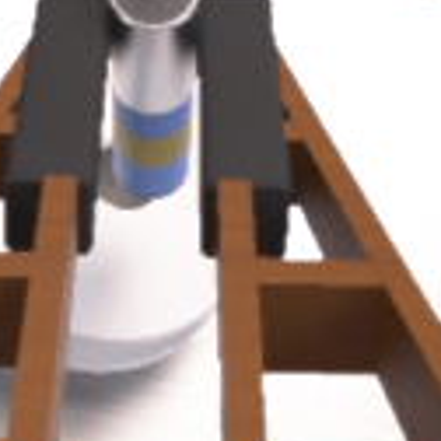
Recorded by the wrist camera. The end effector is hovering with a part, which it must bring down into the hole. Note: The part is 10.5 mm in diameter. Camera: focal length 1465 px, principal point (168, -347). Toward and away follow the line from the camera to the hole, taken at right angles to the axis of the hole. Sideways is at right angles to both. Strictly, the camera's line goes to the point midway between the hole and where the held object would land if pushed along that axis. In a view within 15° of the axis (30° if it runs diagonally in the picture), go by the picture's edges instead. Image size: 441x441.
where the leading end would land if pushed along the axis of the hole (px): (132, 208)
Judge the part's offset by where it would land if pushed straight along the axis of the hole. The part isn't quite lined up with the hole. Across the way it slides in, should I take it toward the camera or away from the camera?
away
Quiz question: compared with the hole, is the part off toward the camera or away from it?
Toward it
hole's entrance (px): (126, 171)
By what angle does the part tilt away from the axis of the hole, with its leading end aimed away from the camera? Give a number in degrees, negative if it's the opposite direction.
-1
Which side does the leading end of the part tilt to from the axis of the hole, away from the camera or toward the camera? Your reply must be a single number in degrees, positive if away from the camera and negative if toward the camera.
-1
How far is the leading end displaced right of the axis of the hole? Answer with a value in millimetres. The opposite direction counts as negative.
+2.8
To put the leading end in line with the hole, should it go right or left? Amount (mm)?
left, 2.8 mm
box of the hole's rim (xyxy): [88, 134, 164, 210]
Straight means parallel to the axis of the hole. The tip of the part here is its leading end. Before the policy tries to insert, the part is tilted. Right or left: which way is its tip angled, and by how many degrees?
Right, 10 degrees
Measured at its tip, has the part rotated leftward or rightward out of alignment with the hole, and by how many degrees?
Rightward, 10°
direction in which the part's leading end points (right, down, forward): [-0.01, 0.70, 0.71]
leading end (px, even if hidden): (152, 163)
